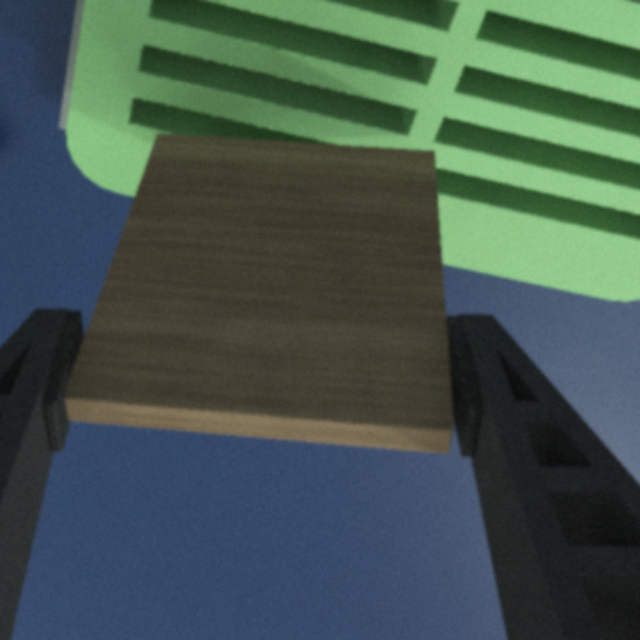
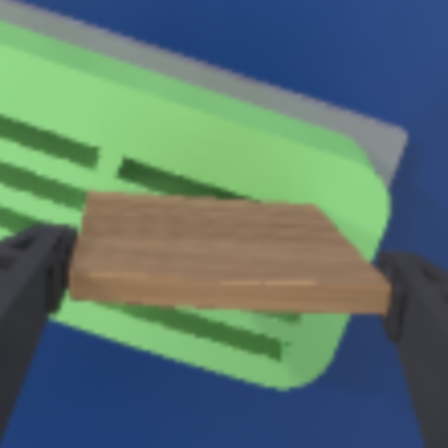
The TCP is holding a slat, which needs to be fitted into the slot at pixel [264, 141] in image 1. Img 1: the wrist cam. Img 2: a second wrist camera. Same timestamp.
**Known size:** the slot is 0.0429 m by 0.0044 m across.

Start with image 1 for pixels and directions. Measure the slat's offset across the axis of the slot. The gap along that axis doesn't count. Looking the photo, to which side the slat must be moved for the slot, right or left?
Left
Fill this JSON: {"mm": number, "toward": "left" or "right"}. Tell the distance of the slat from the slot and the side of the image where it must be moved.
{"mm": 4.6, "toward": "left"}
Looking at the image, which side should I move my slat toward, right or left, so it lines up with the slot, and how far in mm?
Left, 4.6 mm
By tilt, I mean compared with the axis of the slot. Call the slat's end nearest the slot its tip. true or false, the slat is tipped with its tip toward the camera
true
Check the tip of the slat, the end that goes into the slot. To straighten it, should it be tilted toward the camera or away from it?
Away from it
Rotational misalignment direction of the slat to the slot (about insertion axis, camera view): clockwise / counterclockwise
counterclockwise
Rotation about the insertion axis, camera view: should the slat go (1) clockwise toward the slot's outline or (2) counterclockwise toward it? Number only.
1
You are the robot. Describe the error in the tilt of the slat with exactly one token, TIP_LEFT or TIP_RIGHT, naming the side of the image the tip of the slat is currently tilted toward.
TIP_RIGHT
